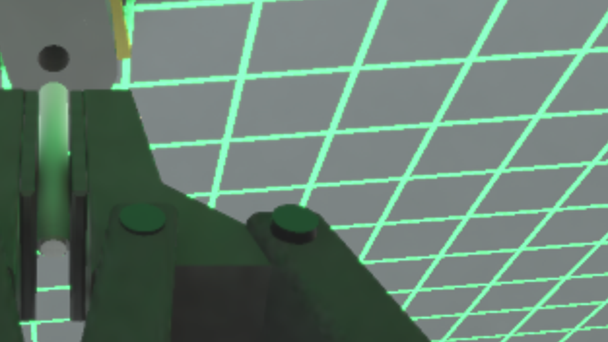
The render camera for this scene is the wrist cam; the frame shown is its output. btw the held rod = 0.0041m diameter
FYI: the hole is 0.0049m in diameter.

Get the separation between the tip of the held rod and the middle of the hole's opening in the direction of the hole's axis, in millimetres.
7.5 mm

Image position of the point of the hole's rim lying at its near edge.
(53, 44)

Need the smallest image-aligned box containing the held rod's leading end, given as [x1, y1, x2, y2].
[43, 82, 64, 99]

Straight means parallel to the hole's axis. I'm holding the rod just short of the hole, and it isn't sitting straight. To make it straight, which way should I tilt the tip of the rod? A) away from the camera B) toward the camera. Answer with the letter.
A

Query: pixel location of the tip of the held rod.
(53, 91)

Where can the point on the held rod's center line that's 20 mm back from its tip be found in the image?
(53, 185)

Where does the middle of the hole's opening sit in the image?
(53, 58)

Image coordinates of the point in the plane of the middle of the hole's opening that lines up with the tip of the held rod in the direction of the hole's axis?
(53, 65)

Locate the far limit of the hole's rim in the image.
(53, 72)

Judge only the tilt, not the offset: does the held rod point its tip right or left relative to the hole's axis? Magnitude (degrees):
0°

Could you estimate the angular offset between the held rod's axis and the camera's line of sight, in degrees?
38°

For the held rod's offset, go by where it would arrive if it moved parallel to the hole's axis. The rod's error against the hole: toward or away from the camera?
Away

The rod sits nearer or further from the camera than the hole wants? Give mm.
Further, 1.2 mm.
